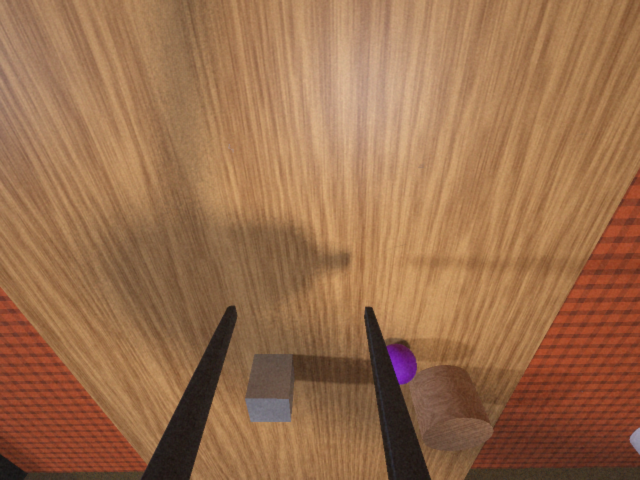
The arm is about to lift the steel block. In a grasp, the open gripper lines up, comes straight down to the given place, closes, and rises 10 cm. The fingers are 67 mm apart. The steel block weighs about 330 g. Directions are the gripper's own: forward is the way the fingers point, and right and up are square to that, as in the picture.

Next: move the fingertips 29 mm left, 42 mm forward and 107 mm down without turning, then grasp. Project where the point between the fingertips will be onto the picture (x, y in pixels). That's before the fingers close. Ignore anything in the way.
(271, 364)

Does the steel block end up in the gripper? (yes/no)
yes

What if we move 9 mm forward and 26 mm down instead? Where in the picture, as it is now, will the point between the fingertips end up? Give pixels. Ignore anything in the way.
(302, 330)

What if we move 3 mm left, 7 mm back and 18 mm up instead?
(292, 295)

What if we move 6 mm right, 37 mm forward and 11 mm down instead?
(313, 280)

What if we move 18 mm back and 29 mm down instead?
(300, 375)

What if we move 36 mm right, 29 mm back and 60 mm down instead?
(366, 427)

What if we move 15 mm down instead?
(301, 329)

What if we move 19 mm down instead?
(301, 335)
